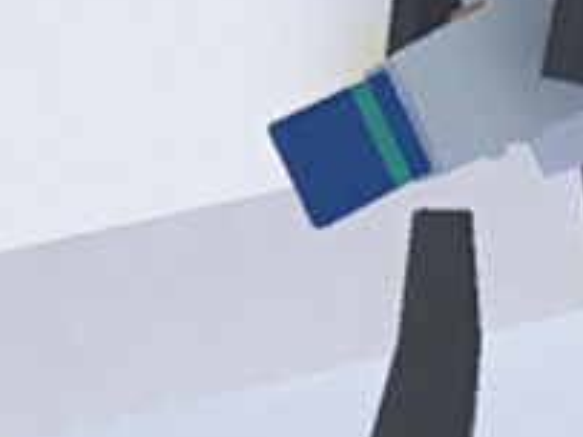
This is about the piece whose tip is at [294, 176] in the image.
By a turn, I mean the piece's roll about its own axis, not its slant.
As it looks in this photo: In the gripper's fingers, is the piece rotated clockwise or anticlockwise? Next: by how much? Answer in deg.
21.1 degrees anticlockwise
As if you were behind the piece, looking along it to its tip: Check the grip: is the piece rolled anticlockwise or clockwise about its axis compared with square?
clockwise
